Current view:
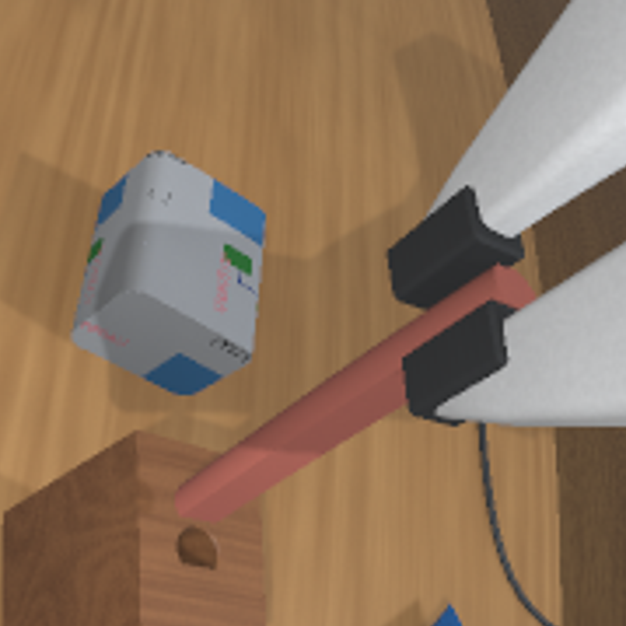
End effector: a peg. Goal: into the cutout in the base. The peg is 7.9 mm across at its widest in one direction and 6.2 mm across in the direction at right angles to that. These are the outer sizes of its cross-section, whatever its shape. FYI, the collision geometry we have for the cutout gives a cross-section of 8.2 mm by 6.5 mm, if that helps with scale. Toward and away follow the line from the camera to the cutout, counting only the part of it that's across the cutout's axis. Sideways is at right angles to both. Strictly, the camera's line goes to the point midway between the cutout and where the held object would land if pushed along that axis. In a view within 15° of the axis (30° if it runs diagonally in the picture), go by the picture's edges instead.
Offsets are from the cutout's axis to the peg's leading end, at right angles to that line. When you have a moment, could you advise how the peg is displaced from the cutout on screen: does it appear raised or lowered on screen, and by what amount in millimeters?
Raised, 6.6 mm
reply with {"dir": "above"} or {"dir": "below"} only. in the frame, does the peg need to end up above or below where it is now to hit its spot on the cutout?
{"dir": "below"}
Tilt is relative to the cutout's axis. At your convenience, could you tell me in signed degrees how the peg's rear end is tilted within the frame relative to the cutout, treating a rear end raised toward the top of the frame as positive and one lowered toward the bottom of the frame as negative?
+7°
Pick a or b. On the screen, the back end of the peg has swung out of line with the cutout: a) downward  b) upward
b
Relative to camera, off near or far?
Near
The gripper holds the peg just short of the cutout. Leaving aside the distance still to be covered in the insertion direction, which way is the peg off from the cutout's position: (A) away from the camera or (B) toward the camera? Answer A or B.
B
